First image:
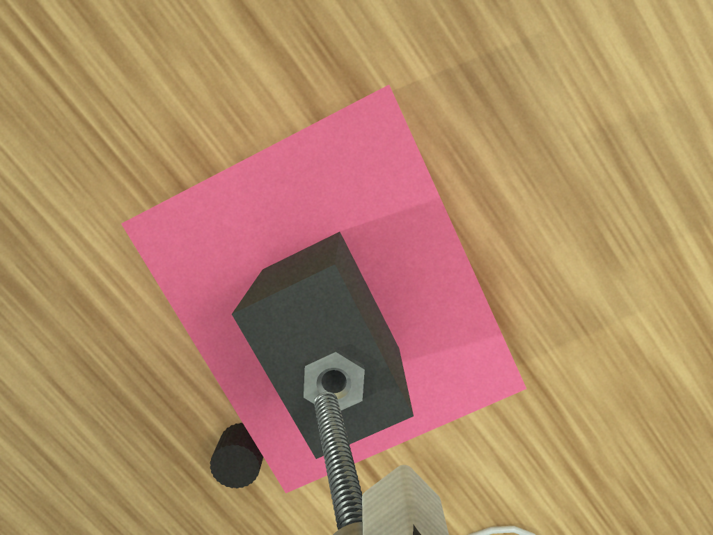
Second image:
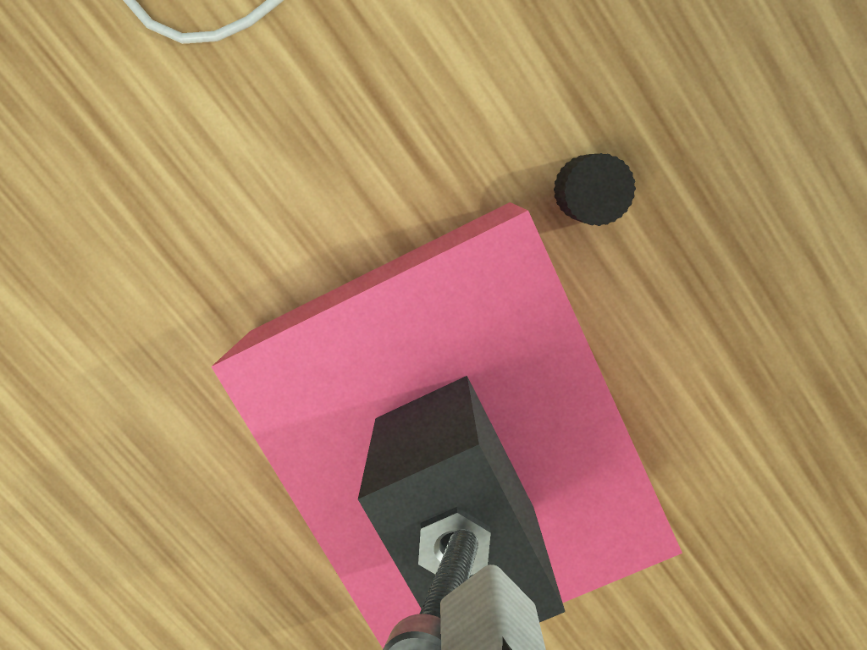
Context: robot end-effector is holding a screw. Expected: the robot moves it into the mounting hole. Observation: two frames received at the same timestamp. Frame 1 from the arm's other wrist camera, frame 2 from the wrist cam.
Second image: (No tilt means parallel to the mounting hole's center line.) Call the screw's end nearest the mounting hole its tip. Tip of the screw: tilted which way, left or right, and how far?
10° to the right

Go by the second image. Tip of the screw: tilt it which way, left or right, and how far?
10° to the left

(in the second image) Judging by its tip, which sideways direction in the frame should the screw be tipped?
Left

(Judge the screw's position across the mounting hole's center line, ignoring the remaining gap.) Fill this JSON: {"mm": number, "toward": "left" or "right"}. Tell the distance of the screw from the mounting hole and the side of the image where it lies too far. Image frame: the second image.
{"mm": 2.1, "toward": "right"}

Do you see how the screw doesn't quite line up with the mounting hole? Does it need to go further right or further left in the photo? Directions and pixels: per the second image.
It needs to go further left.

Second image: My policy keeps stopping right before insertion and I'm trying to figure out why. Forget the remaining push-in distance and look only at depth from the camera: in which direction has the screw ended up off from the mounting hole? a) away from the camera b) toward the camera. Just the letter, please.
b

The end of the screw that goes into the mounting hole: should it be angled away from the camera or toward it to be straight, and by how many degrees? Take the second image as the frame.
Toward the camera, 11°
